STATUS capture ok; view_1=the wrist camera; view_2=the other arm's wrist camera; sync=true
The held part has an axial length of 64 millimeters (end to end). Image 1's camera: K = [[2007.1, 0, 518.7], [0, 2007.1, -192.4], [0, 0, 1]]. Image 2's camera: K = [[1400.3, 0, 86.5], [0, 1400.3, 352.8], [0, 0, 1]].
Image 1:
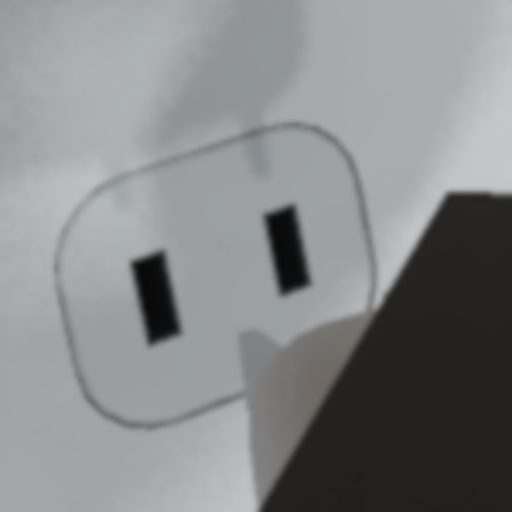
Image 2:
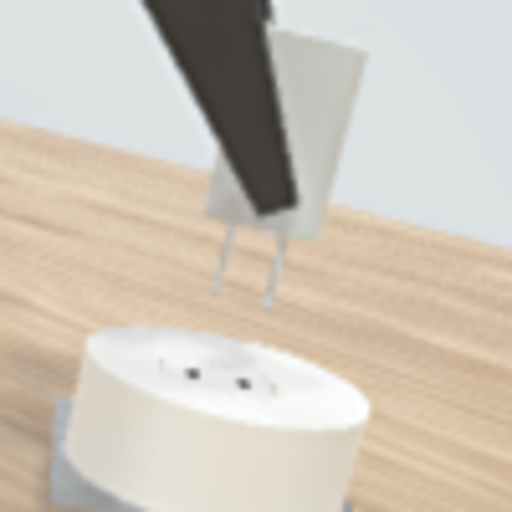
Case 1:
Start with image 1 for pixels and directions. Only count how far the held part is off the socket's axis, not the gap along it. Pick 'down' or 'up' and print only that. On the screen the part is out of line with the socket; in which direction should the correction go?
up
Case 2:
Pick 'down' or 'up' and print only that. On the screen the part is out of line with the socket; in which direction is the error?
down
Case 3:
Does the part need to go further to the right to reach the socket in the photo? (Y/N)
N
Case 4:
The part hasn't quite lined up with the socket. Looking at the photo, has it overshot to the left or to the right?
It has overshot to the right.
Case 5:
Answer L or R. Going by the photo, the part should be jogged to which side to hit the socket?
L
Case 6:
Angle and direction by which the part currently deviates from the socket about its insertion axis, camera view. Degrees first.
5.6° clockwise
